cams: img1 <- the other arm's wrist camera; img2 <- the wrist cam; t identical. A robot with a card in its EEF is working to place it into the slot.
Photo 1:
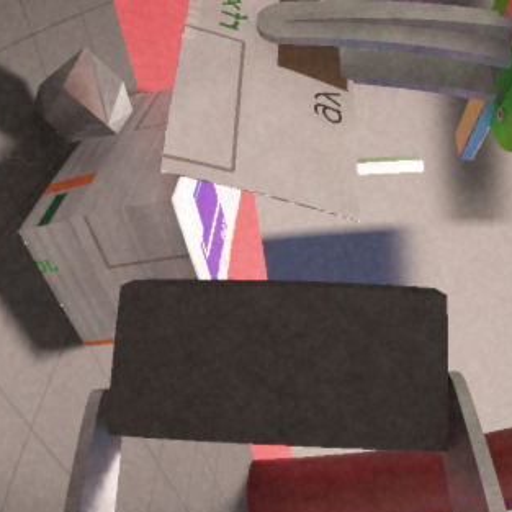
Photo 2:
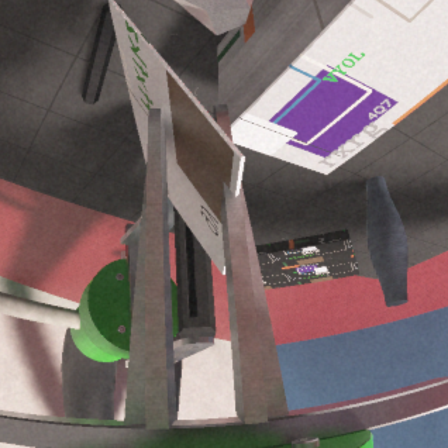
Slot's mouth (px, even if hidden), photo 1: (291, 286)
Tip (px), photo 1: (267, 196)
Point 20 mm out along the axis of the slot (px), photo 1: (294, 209)
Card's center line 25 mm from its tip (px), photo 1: (270, 117)
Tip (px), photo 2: (183, 217)
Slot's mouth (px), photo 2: (189, 250)
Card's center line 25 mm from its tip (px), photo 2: (179, 189)
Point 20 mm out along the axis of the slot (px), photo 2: (187, 236)
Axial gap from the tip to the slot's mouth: 23.0 mm
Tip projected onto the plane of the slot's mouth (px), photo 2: (185, 235)
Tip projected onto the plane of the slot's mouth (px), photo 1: (262, 283)

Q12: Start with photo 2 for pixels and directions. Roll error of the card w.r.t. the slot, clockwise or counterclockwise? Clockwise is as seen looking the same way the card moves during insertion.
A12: Counterclockwise

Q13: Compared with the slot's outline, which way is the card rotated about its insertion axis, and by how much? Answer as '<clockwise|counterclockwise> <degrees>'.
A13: counterclockwise 30

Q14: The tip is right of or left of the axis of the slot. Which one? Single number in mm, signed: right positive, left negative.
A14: -0.7

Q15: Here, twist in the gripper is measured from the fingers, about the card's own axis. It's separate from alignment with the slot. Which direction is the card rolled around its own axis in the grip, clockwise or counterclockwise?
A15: Counterclockwise

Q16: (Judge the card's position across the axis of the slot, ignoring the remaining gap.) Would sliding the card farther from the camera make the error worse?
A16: Yes

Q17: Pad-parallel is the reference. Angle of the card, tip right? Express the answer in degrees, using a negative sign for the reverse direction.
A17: 0

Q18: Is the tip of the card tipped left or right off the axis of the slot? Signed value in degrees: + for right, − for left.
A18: 0

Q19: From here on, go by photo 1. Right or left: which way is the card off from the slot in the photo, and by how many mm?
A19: Left, 6.8 mm

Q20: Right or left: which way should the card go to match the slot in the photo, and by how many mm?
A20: Right, 6.8 mm
